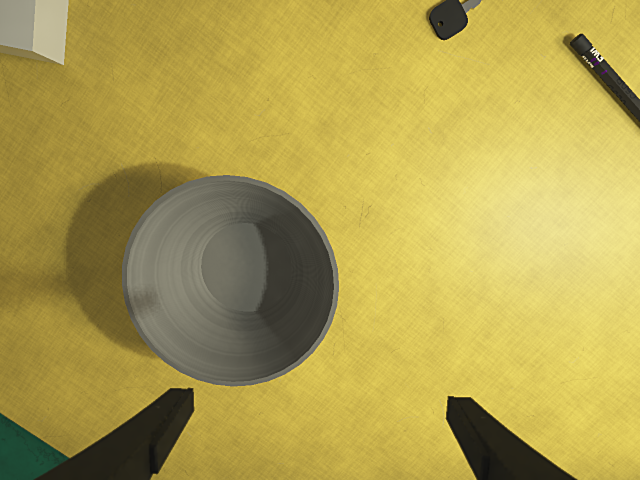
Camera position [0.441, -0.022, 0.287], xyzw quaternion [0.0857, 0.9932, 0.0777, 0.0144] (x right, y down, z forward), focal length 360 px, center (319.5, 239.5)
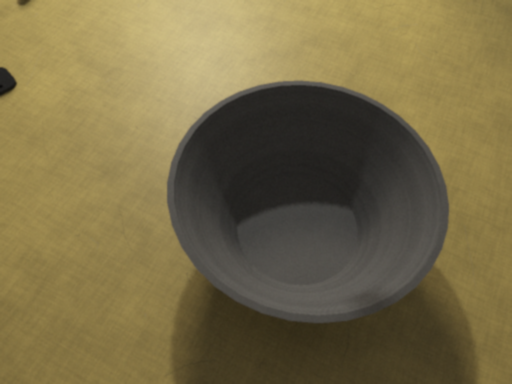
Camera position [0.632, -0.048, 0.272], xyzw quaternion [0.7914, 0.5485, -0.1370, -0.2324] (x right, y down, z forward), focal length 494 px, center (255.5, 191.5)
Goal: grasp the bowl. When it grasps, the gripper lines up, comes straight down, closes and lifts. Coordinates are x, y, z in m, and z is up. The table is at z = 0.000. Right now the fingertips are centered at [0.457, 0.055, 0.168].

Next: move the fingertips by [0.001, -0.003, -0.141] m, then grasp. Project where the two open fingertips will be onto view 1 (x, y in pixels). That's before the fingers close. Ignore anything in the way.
[259, 283] and [381, 287]

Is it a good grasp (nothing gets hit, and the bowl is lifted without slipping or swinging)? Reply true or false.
false

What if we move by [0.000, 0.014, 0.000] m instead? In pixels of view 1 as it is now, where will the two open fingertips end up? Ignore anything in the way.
[203, 434] and [450, 442]

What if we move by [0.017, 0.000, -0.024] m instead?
[176, 371] and [388, 378]

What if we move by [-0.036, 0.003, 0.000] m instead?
[292, 392] and [547, 400]

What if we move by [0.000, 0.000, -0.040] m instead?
[224, 348] and [418, 354]

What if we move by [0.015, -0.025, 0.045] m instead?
[39, 426] and [434, 439]

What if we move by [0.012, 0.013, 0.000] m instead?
[172, 436] and [418, 444]

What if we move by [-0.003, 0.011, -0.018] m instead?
[221, 395] and [441, 402]
